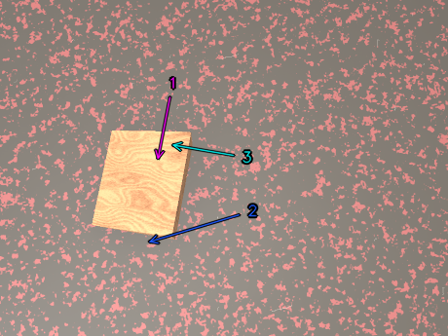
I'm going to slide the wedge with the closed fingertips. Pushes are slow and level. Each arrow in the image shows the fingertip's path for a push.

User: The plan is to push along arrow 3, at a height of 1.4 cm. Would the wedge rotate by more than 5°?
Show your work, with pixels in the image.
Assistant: The push goes from (233, 155) to (173, 145).
In the image, it goes mostly left.
The center of mass is at (152, 183).
The push's line passes above the center of mass.
Pushing left, above the center of mass, turns it counterclockwise.
Answer: Yes
